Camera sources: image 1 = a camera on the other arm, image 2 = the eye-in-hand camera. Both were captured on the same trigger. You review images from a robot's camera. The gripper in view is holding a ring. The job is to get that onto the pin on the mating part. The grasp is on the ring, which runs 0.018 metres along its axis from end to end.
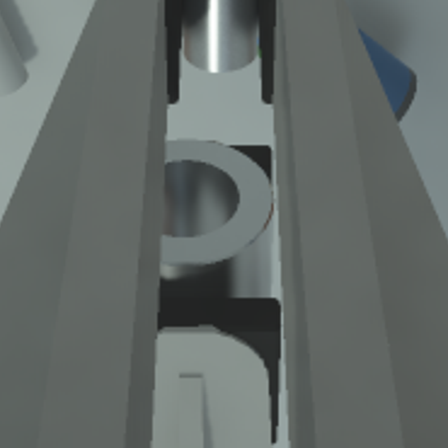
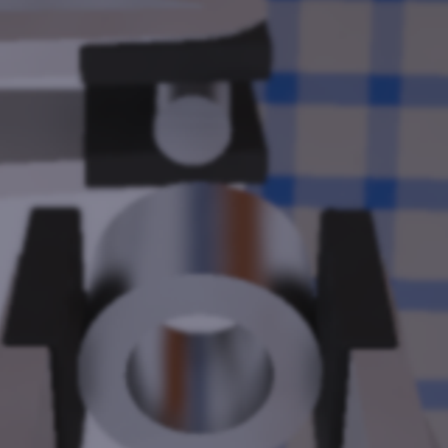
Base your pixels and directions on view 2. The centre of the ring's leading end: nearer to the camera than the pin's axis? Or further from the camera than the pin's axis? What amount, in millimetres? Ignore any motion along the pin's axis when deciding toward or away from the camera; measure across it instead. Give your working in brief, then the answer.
View 2: leading end at [200, 277], pin at [192, 130]
View 1: leading end at [185, 197], pin at [220, 49]
Let g be the gap along the axis, d the offset away from view 2's camera, and s the offset to the right in view 2
s ≈ 1.2 mm
In view 2 it looks 16.2 mm out along the axis: 0.45 g + 0.89 d - 0.01 s = 16.2
In view 1 it looks 20.3 mm out along the axis: 0.8 g + 0.01 d - 0.6 s = 20.3
Solving: g = 26.2 mm, d = 5.0 mm
Answer: Further, 5.0 mm

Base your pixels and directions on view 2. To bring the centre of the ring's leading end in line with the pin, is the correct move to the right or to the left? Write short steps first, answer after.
Leading end at [200, 277], pin at [192, 130]
Gap along the axis ≈ 26.2 mm
Pushed straight on, it lands at [201, 165]
Its miss has a component of 9.7 px to the right
Scale that way ≈ 7.91 px/mm
Offset = 9.7 / 7.91 = 1.2 mm
Answer: Left
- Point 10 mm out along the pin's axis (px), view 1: [220, 111]
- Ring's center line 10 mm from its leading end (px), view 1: [186, 249]
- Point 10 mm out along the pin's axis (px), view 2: [191, 169]
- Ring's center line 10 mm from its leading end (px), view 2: [200, 329]
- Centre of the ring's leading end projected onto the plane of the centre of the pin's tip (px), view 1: [181, 43]
